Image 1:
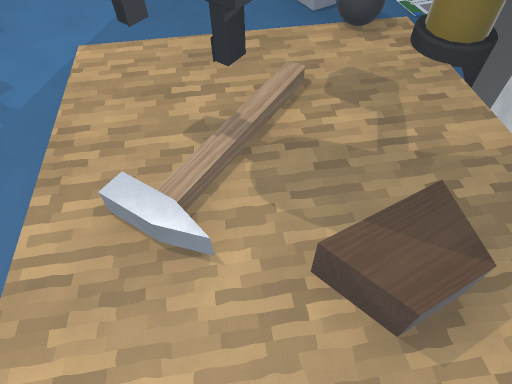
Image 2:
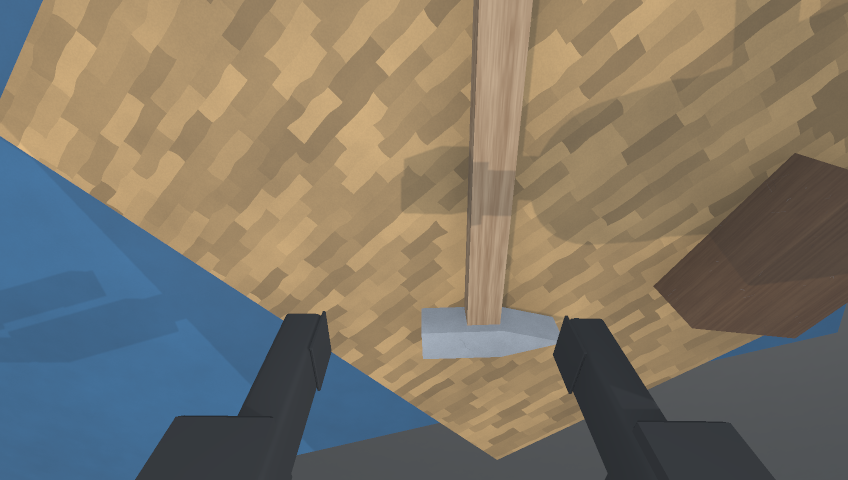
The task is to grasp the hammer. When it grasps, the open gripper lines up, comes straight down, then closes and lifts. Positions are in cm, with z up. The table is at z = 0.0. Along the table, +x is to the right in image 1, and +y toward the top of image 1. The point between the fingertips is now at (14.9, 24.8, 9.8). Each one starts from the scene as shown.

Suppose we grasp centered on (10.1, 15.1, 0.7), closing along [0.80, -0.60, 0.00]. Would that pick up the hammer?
No.

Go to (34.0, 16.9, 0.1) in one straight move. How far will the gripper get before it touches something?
About 15.1 cm

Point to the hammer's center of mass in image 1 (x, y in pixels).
(165, 198)

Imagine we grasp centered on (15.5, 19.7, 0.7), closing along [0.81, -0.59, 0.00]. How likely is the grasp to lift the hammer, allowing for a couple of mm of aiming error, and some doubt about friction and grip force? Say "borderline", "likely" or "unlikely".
likely

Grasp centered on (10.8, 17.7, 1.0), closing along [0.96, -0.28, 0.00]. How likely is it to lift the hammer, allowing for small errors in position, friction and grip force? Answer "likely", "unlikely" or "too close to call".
unlikely

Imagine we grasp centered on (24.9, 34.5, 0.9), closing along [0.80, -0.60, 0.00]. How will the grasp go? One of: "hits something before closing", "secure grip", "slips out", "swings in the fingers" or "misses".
swings in the fingers

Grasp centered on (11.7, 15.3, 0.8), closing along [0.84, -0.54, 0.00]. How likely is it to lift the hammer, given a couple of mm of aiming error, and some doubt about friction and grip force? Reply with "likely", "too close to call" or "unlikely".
unlikely

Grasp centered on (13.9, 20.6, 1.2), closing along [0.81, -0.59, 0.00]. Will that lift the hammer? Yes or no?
Yes

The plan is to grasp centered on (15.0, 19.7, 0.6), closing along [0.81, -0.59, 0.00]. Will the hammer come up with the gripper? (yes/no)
yes

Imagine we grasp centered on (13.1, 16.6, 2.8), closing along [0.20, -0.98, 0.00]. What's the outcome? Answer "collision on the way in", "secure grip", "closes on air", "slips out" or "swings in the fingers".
closes on air
